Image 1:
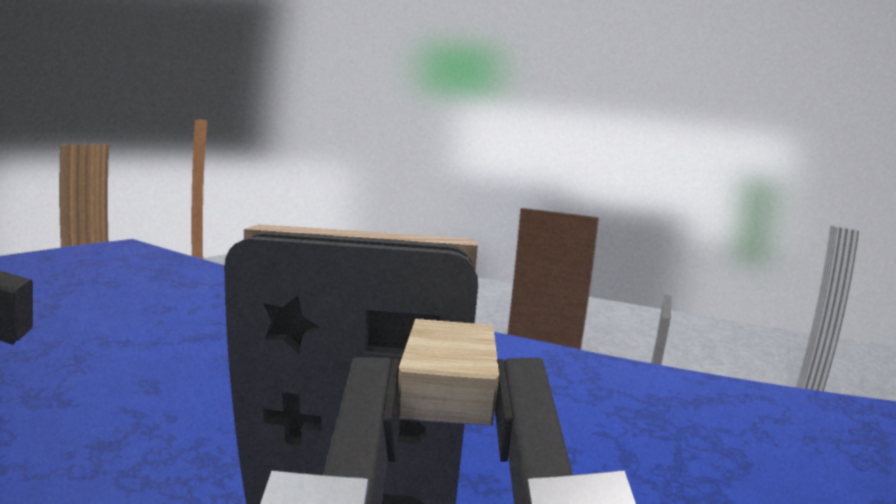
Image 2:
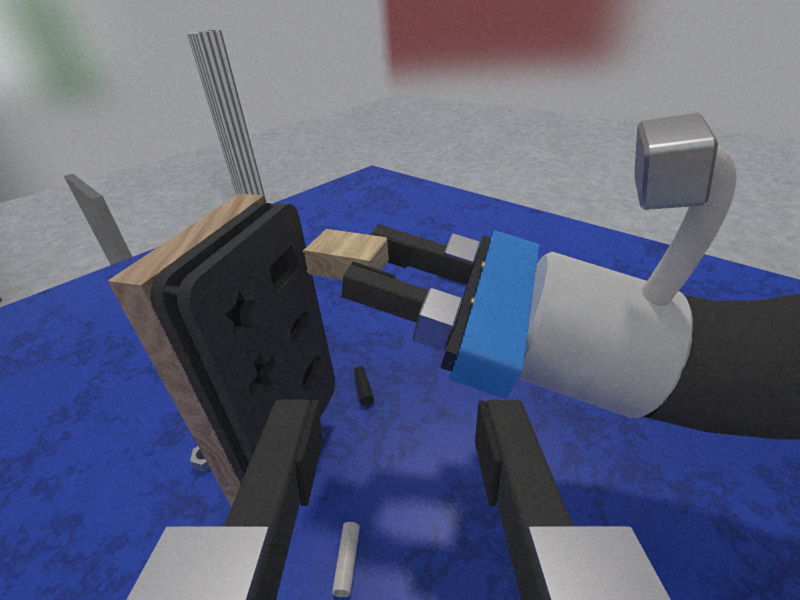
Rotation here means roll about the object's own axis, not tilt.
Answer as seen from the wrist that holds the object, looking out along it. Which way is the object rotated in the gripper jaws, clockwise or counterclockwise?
clockwise
